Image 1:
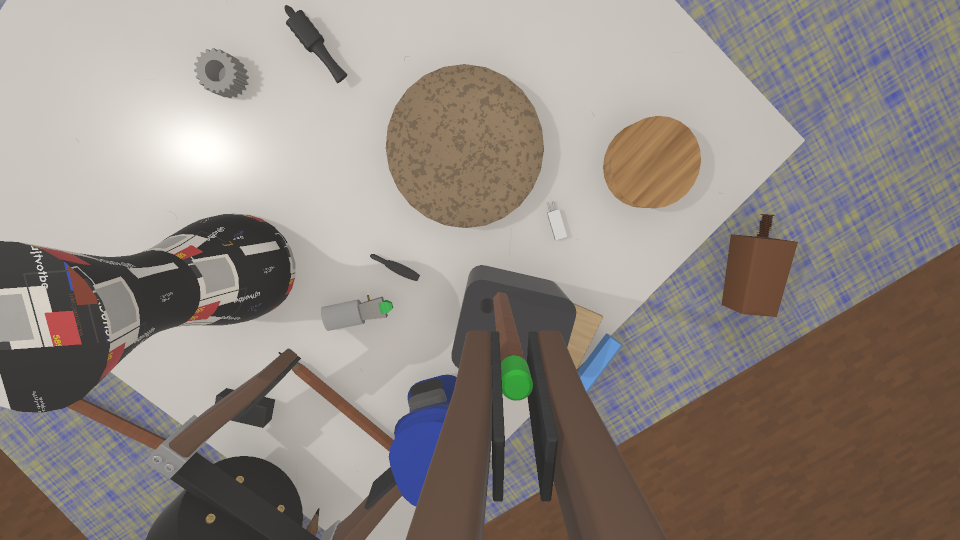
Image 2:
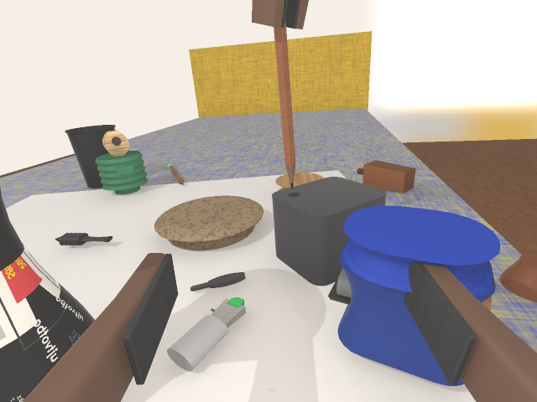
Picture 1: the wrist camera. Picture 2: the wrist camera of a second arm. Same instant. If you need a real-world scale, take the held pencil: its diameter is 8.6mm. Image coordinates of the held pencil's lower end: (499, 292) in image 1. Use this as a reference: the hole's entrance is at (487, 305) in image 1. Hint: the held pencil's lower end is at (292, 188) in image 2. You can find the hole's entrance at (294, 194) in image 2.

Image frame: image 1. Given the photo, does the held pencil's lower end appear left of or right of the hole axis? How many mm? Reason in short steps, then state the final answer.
Leading end at (499, 292), hole at (487, 305)
Gap along the axis ≈ 1.0 mm
Pushed straight in, it lands at (499, 292)
Its miss has a component of 12.6 px right
Scale that way ≈ 1.74 px/mm
Offset = 12.6 / 1.74 = 7.2 mm
So: Right, 7.2 mm
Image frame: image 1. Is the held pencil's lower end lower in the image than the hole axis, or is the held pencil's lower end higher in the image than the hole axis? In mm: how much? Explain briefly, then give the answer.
Leading end at (499, 292), hole at (487, 305)
Gap along the axis ≈ 1.0 mm
Pushed straight in, it lands at (499, 292)
Its miss has a component of 13.7 px up in the image
Scale that way ≈ 1.69 px/mm
Offset = 13.7 / 1.69 = 8.1 mm
So: Higher, 8.1 mm
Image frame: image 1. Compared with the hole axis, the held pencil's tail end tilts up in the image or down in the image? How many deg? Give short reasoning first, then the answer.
Leading end at (499, 292)
50 mm back along its center line: (503, 315)
If it were straight, that would be at (504, 319)
The difference has a component of 4.3 px up in the image
At about 2.16 px/mm, that's 4.3 / 2.16 = 2.0 mm
Its tail end leans asin(2.0 / 50) = 2° that way, so its leading end points down in the image
So: Up, 2°
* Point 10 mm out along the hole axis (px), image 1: (487, 310)
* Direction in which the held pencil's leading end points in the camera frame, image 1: [0.00, -0.13, 0.99]
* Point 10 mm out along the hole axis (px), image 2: (293, 181)
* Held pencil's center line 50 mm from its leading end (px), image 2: (286, 119)
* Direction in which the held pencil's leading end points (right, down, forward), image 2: [0.10, 0.93, 0.34]
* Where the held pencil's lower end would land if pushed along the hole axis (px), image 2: (292, 189)
